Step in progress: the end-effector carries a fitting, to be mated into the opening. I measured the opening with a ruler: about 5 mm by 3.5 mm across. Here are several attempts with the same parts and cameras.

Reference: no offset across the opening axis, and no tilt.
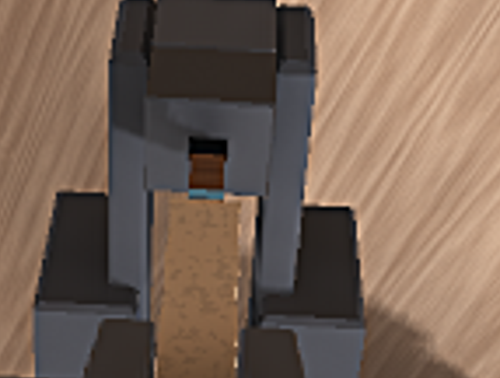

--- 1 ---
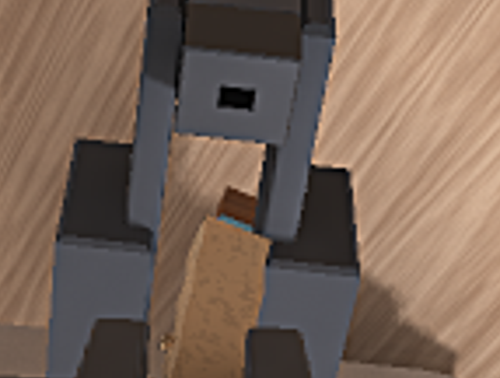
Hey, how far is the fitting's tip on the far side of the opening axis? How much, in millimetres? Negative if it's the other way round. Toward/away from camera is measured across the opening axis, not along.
1.4
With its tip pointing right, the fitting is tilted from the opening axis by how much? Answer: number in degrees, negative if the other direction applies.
5
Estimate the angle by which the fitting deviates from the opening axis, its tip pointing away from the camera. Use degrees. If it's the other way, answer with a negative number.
8

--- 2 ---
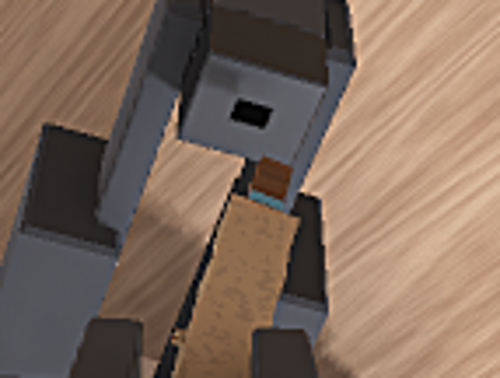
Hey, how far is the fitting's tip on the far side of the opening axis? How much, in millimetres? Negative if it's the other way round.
0.2
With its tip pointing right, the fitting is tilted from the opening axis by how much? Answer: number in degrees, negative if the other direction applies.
10
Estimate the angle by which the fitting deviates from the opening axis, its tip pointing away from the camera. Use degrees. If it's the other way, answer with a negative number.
0

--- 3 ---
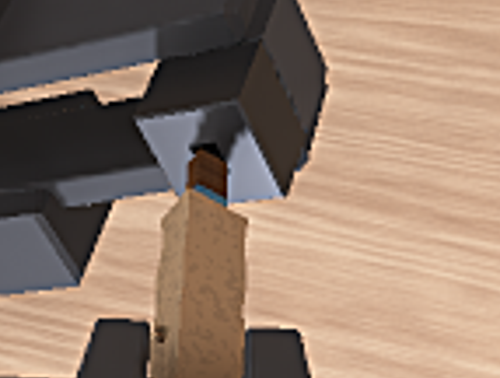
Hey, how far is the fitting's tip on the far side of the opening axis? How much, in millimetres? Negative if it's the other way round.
0.0
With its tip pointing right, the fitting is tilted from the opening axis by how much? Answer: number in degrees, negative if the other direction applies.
-11
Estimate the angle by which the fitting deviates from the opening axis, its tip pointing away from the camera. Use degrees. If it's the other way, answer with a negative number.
10

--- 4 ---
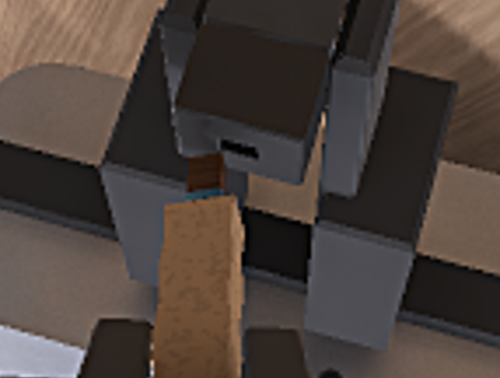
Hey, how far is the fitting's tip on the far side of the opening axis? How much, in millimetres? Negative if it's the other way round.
4.2
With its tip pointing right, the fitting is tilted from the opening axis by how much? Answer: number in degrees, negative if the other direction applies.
-9
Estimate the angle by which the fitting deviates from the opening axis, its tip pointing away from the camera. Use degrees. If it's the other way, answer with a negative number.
33

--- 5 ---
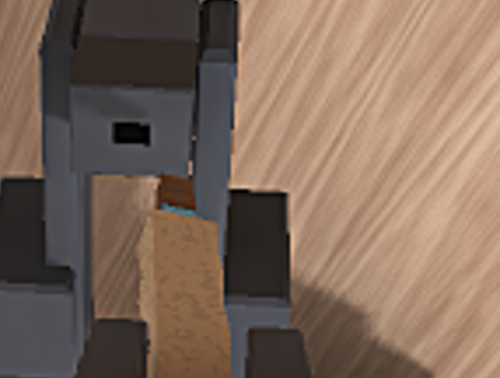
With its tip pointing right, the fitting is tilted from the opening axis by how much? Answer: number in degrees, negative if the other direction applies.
-5
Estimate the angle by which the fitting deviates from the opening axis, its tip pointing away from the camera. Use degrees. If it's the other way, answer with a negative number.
6

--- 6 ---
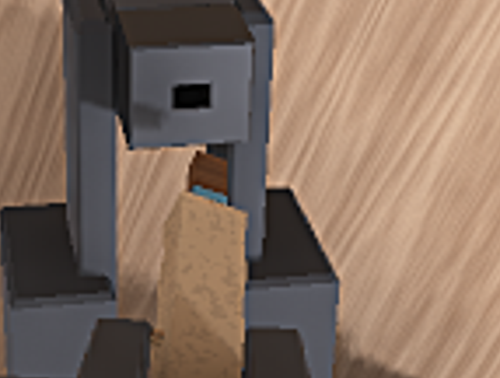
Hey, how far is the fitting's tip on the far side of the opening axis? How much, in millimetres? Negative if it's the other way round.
5.0
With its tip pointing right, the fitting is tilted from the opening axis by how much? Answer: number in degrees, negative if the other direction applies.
15
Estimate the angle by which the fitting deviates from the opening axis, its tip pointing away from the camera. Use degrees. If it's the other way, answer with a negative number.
-3

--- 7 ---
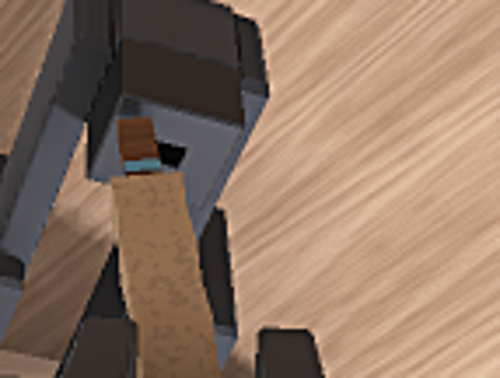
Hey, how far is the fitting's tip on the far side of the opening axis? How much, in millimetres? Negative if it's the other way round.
-7.0
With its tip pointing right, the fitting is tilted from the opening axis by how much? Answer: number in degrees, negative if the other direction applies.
-7
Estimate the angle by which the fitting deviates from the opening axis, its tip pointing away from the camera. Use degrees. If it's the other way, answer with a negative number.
-5
